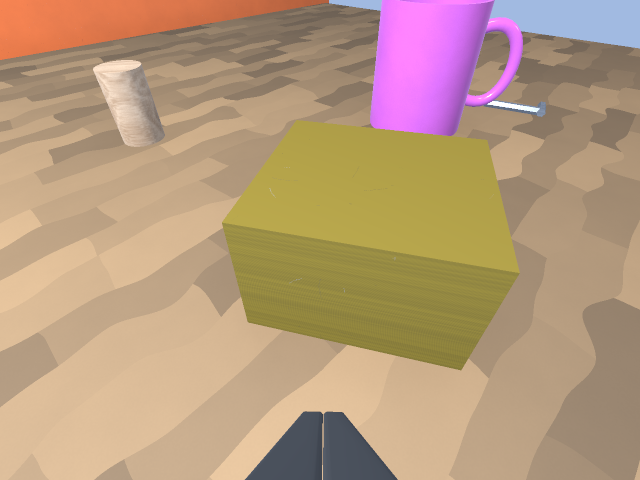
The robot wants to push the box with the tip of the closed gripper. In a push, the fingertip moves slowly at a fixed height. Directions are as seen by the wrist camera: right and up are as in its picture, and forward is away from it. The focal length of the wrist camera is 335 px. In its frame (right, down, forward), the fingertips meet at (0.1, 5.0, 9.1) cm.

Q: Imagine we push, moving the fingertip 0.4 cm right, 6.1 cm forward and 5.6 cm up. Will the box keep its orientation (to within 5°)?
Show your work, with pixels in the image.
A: The push goes from (323, 424) to (330, 225).
In the image, it goes mostly up.
The center of mass is at (368, 230). Projected to the push's height, it's at (372, 204).
The push's line passes left of the center of mass.
Pushing up, left of the center of mass, turns it clockwise.
Answer: No.
